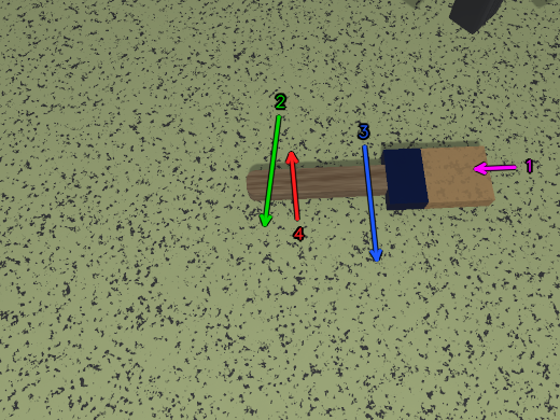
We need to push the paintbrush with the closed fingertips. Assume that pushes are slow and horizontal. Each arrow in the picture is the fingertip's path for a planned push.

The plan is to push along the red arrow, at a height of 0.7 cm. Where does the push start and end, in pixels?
From (297, 219) to (291, 153)

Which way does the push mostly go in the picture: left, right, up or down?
up

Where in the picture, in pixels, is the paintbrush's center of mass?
(387, 180)

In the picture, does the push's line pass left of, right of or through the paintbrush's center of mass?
Left of it

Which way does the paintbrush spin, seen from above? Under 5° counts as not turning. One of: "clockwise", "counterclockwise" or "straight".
clockwise
